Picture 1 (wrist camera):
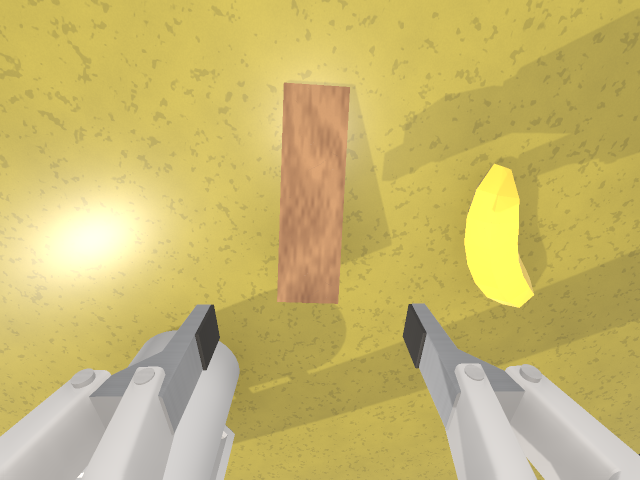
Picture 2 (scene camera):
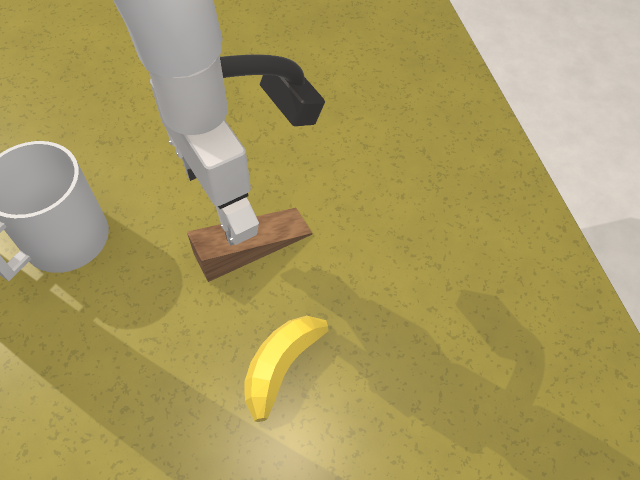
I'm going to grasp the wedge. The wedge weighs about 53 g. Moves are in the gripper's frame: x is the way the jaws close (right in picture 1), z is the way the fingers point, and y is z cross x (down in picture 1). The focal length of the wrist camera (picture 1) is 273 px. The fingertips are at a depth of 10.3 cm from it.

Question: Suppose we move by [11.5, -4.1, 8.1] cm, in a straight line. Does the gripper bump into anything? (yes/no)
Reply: no

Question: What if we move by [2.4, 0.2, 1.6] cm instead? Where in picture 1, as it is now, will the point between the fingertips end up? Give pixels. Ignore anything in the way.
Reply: [368, 298]
